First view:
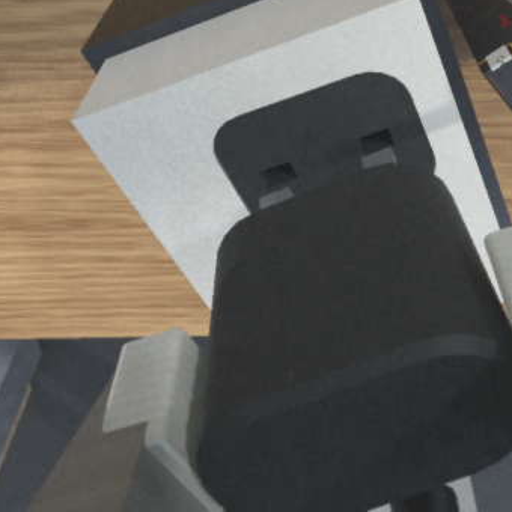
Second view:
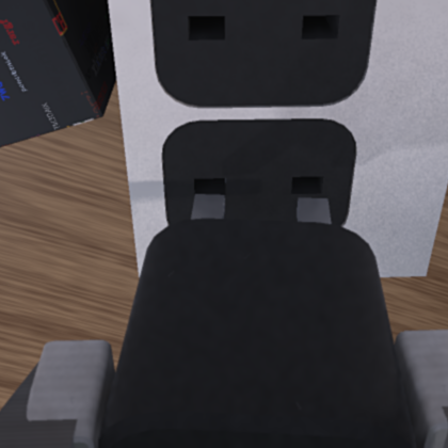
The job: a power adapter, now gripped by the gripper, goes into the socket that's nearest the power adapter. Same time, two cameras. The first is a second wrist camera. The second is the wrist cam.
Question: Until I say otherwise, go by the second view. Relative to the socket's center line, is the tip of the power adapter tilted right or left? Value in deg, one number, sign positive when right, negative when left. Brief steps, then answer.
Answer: Tip at (261, 202)
50 mm back along its center line: (256, 430)
If it were straight, that would be at (289, 416)
The difference has a component of 34.6 px left
At about 7.12 px/mm, that's 34.6 / 7.12 = 4.9 mm
Its tail end leans asin(4.9 / 50) = 6° that way, so its tip points right
=> 6
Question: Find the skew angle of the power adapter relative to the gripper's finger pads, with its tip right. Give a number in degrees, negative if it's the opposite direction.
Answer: 5
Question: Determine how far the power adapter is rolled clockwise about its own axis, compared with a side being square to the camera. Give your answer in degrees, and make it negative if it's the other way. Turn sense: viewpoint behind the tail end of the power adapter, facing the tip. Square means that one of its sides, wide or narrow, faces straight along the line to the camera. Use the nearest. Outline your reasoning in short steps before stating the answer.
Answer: Across its tip, its midline runs from (195, 199) to (326, 204)
Square to the camera, that would run from (195, 200) to (326, 203)
So it's rolled about 1° clockwise
=> 1
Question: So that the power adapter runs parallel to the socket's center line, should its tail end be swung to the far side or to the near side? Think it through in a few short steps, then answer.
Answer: If it were straight, the power adapter would be seen about 37° from end-on
It's seen about 40° from end-on
Its tail end leans 40 - 37 = 3° to the far side, so its tip points to the near side
=> Near side
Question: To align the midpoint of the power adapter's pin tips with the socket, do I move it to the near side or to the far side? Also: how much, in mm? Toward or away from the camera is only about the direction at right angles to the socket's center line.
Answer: Far side, 0.2 mm
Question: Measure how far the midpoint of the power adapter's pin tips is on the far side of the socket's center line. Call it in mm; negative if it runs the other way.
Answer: -0.2
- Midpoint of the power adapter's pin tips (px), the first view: (327, 178)
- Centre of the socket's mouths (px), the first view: (326, 158)
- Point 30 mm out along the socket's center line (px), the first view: (332, 270)
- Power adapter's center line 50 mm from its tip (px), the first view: (363, 401)
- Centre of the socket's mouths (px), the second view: (258, 186)
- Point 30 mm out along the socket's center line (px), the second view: (271, 281)
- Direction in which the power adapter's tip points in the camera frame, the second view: [0.05, -0.56, 0.83]
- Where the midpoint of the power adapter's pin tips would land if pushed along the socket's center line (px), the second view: (258, 185)
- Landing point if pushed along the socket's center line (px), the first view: (326, 159)
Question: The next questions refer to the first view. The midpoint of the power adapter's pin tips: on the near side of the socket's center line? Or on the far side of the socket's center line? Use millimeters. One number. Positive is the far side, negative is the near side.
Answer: 0.2
